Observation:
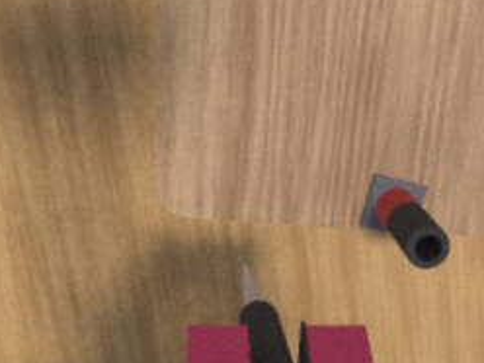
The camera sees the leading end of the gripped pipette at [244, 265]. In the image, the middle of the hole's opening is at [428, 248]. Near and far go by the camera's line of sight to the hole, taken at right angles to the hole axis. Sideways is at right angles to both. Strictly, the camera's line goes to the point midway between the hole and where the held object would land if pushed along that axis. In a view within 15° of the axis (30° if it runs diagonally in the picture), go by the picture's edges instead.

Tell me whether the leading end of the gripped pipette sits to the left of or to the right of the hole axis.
Left
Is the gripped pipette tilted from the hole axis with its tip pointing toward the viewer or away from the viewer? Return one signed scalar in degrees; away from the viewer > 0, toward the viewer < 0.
-4
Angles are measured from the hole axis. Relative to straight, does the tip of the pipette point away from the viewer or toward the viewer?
toward
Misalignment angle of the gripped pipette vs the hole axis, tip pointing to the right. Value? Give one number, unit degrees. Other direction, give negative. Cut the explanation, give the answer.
-1
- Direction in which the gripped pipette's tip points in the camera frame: [-0.06, -0.46, 0.89]
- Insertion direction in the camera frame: [-0.01, -0.41, 0.91]
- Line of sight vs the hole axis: 22°
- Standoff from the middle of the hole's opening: 7.3 mm
